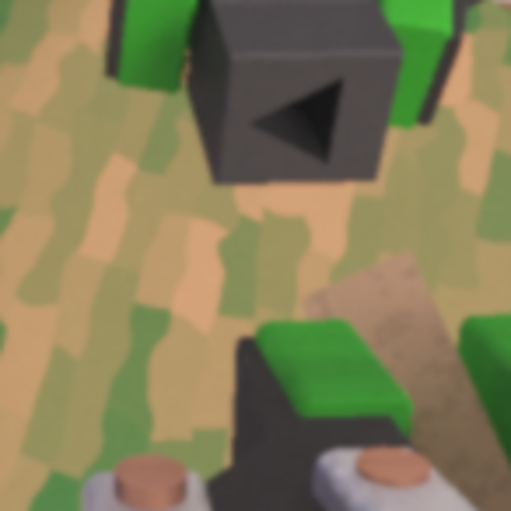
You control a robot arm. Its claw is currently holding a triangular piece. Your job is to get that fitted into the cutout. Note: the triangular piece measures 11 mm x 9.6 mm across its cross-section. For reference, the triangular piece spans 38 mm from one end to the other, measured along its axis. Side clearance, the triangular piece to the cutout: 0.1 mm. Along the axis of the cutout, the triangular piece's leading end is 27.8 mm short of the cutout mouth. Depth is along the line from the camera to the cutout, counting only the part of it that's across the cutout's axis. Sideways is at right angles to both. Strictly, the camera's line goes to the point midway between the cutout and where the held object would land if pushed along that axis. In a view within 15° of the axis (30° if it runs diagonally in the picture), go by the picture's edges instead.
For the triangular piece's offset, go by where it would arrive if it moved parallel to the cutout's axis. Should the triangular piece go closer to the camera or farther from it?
Closer
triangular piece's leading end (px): [366, 295]
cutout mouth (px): [306, 122]
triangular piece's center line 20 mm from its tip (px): [427, 447]
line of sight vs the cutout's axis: 35.2°
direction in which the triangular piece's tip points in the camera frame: [-0.03, -0.63, 0.78]
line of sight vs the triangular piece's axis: 42.9°
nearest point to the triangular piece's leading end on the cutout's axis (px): [370, 278]
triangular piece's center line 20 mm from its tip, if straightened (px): [427, 447]
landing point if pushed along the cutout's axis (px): [304, 138]
